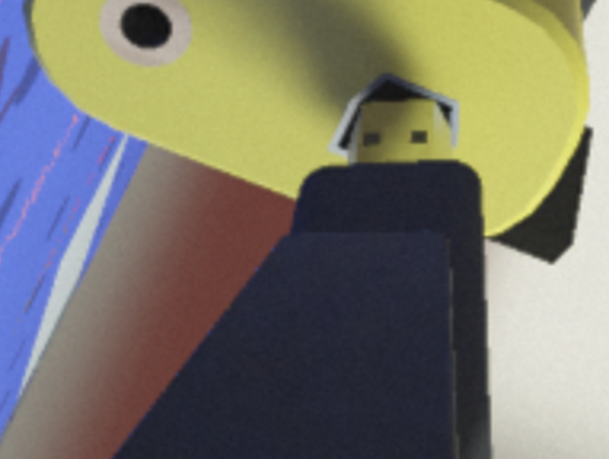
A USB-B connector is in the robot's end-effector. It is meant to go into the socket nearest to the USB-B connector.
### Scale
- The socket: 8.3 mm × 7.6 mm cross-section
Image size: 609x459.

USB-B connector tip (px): (401, 139)
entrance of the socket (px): (400, 129)
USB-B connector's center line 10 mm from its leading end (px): (396, 212)
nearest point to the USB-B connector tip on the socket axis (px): (398, 144)
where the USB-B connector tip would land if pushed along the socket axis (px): (404, 123)
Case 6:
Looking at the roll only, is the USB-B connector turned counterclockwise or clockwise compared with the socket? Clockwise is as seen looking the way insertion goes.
counterclockwise
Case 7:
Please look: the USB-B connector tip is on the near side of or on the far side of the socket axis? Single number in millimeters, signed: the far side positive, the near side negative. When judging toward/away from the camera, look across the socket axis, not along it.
-0.6
